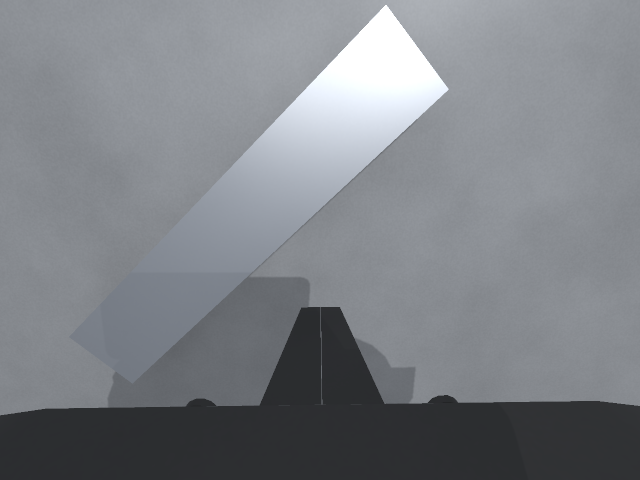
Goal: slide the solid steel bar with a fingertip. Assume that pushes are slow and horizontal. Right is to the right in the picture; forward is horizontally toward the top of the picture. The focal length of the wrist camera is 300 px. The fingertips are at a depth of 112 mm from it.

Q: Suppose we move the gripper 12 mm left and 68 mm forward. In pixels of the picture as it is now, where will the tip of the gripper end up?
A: (280, 115)

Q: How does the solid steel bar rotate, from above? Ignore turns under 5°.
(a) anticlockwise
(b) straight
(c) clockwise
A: a
